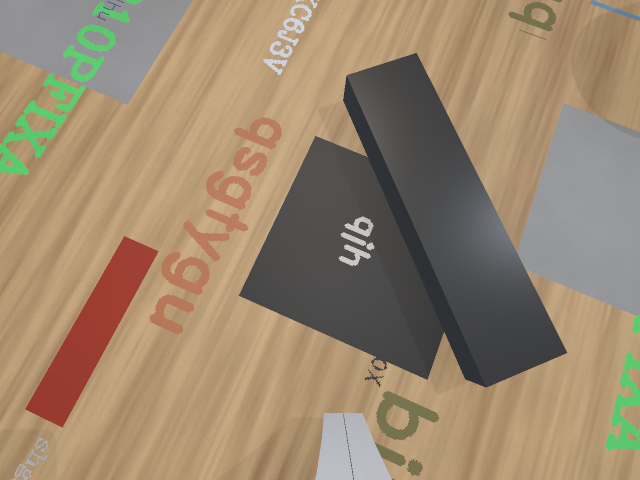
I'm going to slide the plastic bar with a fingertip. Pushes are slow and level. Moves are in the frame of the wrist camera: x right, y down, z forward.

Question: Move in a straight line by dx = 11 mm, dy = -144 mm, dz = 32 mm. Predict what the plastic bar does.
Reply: It slides, and turns clockwise by about 10° (seen from above).

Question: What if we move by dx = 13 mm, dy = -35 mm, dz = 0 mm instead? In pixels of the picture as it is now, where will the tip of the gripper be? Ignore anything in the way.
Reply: (380, 324)

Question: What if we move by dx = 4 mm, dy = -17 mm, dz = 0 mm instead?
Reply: (355, 377)

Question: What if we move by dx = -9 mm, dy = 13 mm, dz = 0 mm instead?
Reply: (315, 470)
